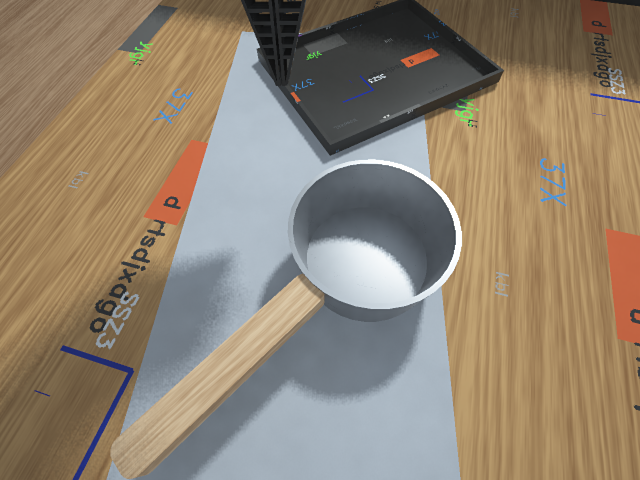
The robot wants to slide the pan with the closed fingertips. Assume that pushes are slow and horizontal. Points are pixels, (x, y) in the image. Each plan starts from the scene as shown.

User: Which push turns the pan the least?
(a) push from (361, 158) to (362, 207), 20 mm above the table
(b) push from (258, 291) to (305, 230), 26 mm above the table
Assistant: (a)
